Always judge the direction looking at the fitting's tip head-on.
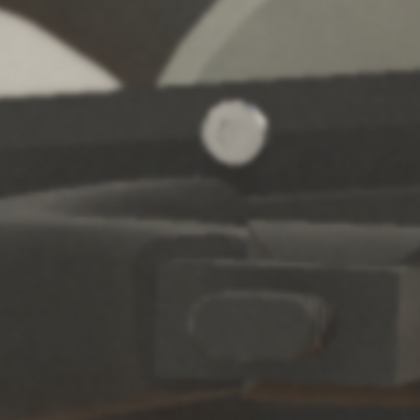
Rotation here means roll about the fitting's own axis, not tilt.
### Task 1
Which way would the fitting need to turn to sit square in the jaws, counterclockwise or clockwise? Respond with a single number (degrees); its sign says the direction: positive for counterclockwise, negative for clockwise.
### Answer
5.9
